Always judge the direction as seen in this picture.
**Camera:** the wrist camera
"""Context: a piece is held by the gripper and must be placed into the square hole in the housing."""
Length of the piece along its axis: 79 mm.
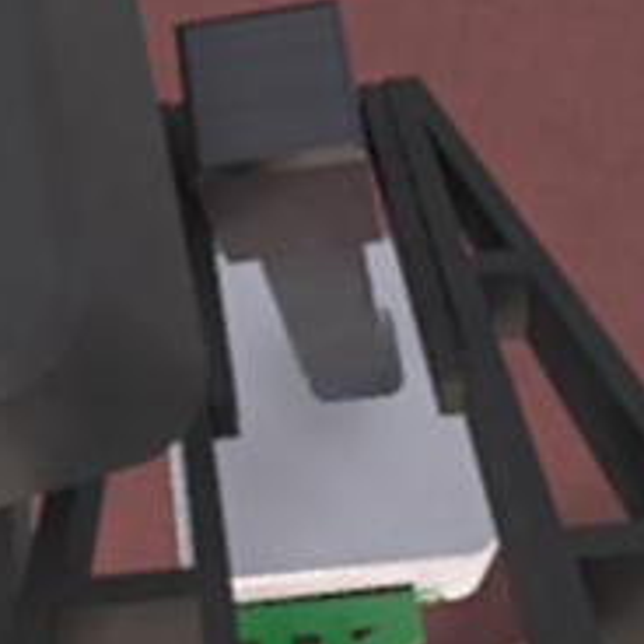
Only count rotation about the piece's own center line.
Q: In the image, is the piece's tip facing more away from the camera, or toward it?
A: Away
